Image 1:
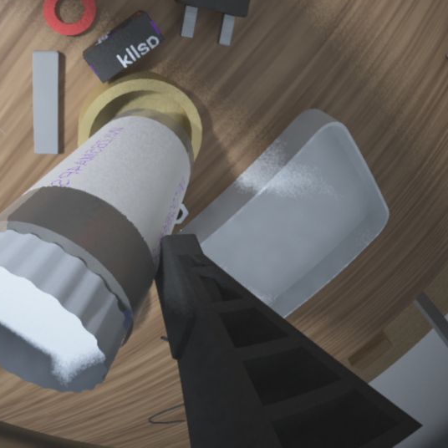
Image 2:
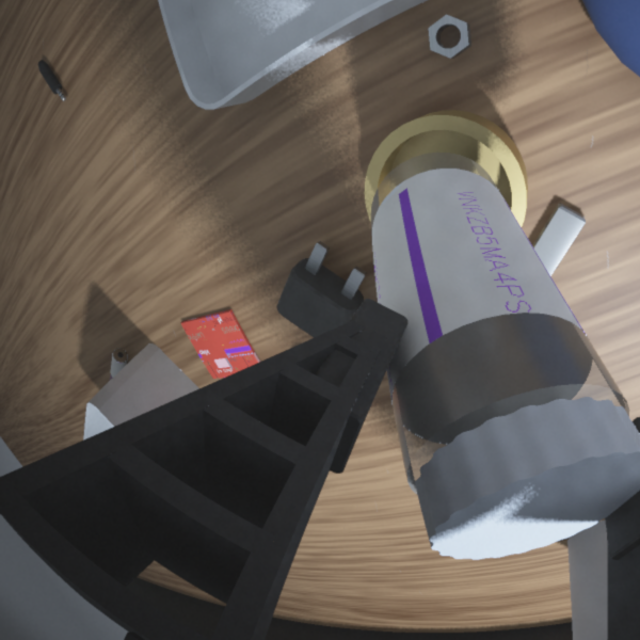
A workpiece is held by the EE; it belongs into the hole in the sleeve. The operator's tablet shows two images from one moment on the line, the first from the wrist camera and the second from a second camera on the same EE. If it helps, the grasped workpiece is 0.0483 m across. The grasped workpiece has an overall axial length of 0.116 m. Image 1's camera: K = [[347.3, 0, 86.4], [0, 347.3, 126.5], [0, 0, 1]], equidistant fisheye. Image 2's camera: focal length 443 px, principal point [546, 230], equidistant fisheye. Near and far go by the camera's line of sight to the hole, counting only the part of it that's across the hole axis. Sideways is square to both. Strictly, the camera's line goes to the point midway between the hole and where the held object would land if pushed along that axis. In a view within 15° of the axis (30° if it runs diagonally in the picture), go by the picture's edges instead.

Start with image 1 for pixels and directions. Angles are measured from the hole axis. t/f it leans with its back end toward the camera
true
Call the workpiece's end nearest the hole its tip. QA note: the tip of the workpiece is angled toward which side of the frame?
Right
